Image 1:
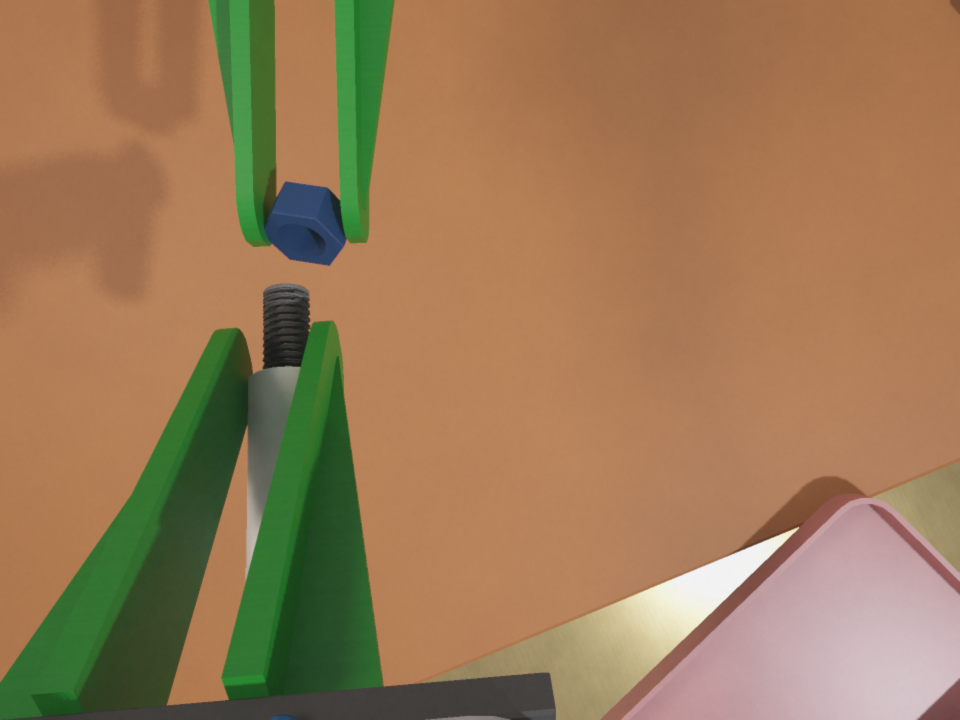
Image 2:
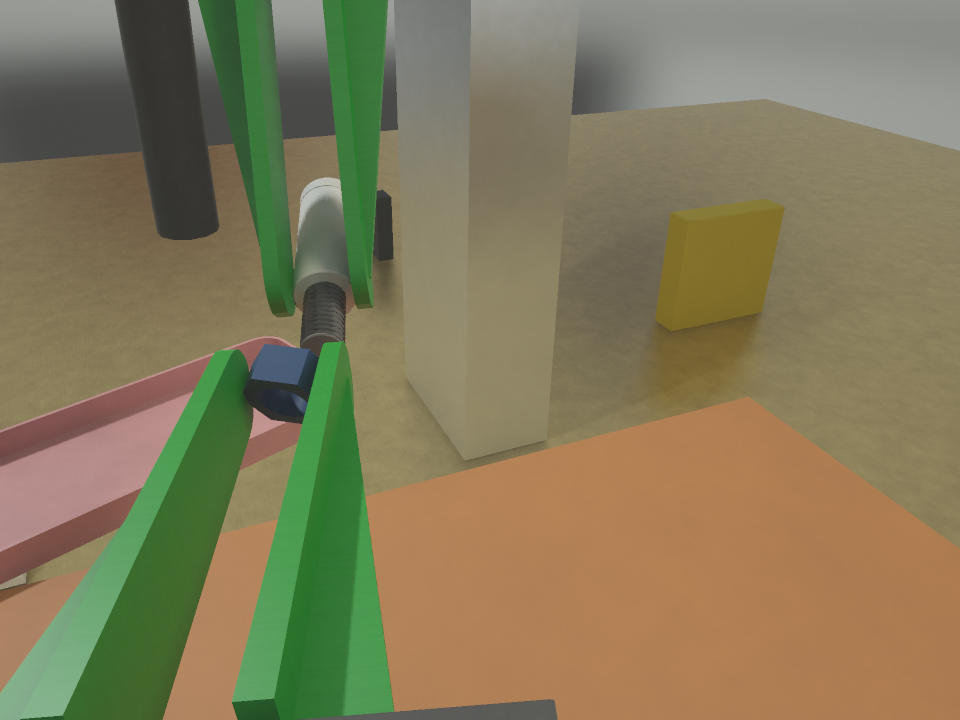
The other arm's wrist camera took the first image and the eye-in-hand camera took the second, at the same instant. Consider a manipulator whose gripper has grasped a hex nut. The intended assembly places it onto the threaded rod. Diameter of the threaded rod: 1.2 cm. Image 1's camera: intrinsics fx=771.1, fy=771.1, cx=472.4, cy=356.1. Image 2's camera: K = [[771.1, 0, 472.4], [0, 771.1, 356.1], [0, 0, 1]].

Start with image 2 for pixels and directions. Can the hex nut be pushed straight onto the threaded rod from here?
No. Tilt the hex nut's back end 13 degrees to the right and 16 degrees nearer to the camera, pivoting on its leading end. Shift the hex nut 0.006 m to the right and 0.004 m further from the camera. Then slide it straight on.
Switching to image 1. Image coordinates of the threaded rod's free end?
[286, 292]
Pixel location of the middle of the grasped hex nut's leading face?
[301, 240]
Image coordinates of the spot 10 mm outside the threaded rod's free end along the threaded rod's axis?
[286, 256]
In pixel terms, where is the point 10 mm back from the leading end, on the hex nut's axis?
[313, 210]
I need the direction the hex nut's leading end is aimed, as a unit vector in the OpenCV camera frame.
[-0.20, 0.85, -0.49]
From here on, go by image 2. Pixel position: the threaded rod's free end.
[322, 350]
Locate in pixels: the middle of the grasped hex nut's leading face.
[295, 368]
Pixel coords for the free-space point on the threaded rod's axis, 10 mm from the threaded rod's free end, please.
[321, 377]
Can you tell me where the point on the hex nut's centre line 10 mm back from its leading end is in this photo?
[283, 402]
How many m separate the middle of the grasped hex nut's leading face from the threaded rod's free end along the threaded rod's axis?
0.011 m
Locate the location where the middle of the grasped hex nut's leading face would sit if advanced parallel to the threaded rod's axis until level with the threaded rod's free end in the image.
[298, 337]
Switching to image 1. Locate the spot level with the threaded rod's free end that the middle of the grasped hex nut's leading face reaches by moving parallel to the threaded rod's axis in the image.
[302, 281]
